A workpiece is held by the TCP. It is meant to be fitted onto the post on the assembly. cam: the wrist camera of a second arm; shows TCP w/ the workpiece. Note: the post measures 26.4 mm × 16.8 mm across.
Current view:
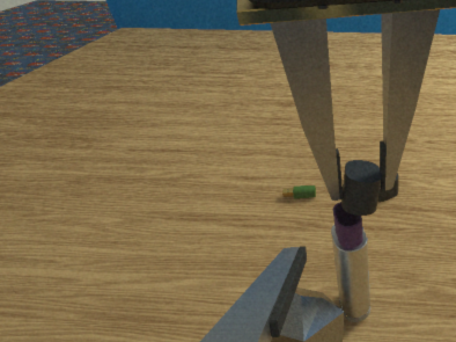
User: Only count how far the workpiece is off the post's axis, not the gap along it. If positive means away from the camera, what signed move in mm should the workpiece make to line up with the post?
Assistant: -6 mm
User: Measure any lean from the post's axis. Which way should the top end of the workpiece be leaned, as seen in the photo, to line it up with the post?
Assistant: Left
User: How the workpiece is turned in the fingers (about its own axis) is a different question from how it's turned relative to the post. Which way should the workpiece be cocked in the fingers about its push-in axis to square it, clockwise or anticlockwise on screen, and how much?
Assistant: anticlockwise, 10°
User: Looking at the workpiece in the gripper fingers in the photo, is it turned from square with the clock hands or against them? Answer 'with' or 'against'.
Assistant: with
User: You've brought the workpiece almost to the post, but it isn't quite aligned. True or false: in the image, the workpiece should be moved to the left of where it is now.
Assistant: True
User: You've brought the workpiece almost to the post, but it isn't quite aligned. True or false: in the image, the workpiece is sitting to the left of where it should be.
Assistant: False
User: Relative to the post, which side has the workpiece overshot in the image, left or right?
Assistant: Right
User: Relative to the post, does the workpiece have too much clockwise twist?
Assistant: Yes.
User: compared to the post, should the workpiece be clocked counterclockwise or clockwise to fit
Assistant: counterclockwise
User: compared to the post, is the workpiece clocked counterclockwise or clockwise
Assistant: clockwise
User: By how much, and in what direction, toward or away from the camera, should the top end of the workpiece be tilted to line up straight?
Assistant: 11° toward the camera
